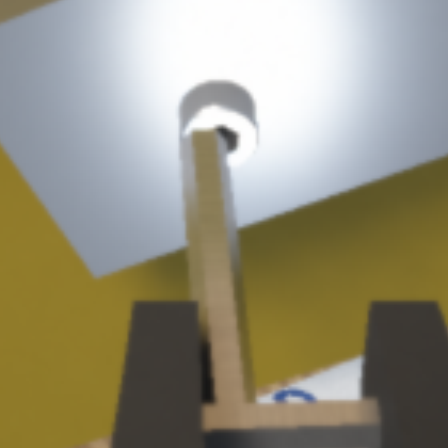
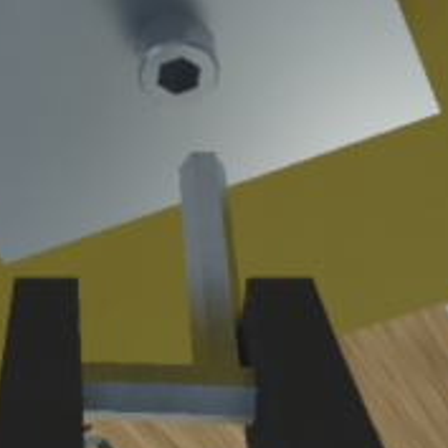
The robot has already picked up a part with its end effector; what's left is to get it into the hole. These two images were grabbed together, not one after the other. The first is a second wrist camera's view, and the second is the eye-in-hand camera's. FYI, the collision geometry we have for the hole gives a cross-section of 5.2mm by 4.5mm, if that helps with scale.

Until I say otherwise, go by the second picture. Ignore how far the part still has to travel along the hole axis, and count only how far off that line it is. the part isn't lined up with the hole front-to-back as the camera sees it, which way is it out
back, away from the camera
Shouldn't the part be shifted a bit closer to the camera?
Yes
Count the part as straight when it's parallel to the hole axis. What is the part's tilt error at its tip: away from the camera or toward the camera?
The tip is off by 5° away from the camera.
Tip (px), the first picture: (202,141)
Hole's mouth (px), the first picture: (219,141)
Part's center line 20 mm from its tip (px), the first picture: (217,291)
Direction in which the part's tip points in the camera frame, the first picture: [-0.05, -0.67, 0.74]
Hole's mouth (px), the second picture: (178,76)
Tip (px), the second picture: (201,167)
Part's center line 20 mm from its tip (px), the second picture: (213,283)
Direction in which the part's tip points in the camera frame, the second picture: [0.05, -0.50, 0.87]
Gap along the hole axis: 7.9 mm
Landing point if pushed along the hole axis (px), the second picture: (196,124)
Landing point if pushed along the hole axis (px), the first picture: (200,94)
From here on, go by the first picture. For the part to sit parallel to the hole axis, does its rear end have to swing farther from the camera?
No
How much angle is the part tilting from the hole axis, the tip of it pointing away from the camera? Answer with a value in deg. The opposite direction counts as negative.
-4
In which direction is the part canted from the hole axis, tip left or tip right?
Left
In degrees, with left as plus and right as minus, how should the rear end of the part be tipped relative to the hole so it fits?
+2°
